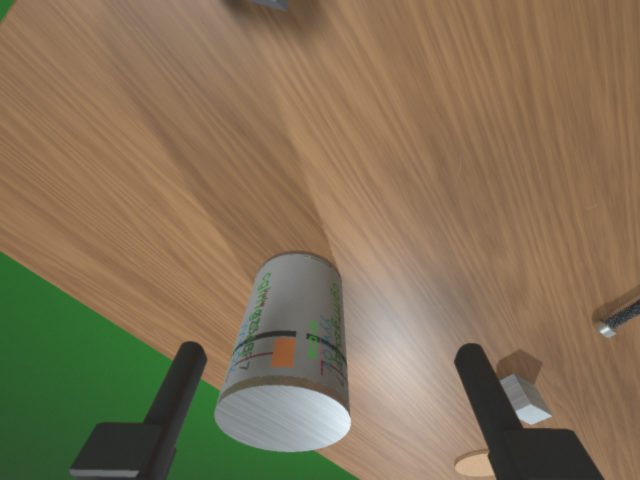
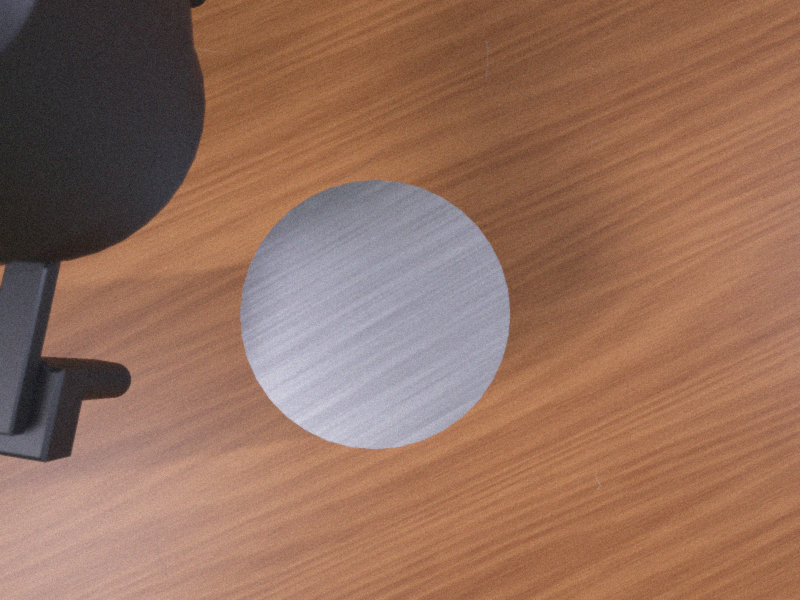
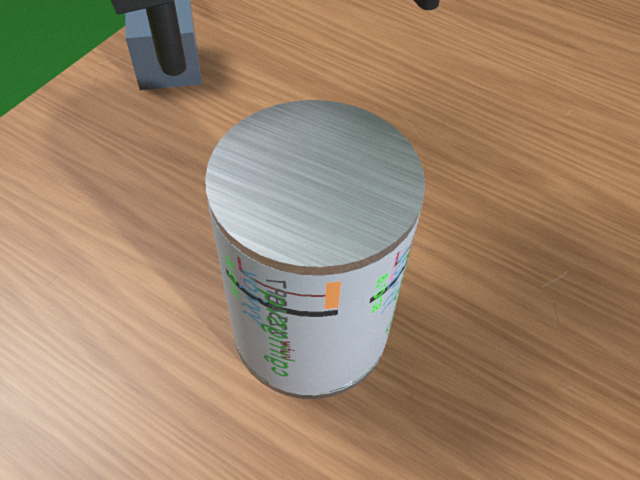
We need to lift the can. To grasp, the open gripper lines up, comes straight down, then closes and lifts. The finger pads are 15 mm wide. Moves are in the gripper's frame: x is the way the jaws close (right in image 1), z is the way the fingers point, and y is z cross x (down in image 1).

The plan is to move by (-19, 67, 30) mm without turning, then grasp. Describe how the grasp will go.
It's held firmly, and lifts cleanly.

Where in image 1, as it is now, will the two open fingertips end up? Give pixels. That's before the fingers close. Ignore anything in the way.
(217, 377) and (379, 378)
